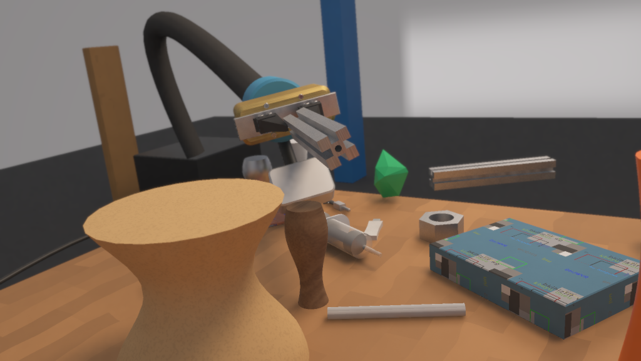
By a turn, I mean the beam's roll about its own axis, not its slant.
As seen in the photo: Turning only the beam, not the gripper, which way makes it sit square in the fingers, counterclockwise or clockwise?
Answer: clockwise
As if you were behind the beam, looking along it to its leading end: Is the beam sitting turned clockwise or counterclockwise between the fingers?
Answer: clockwise
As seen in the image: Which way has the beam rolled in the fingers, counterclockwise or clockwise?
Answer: counterclockwise
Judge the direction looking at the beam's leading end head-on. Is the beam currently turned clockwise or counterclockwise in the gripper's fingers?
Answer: counterclockwise
